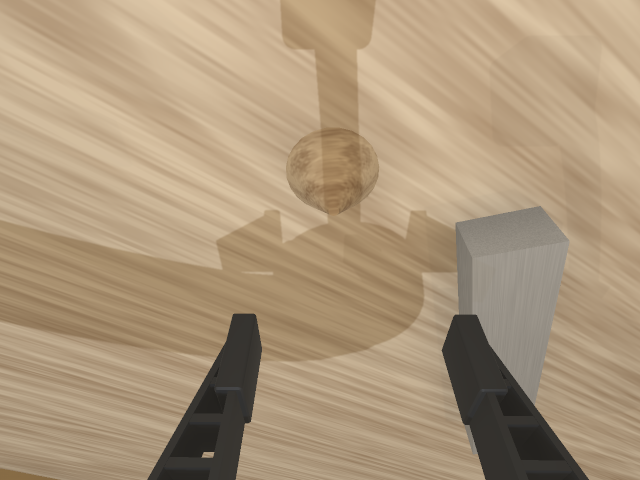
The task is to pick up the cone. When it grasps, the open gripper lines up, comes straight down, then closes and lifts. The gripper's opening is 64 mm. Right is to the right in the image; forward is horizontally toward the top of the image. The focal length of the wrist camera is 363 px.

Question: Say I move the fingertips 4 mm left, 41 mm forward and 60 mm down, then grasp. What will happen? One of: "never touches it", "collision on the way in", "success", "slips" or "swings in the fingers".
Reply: never touches it

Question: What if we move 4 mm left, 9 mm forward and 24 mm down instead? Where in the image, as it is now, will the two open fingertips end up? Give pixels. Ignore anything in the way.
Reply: (255, 264) and (425, 265)

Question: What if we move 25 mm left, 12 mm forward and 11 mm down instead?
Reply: (187, 284) and (373, 285)

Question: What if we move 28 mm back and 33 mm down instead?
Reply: (275, 310) and (414, 310)
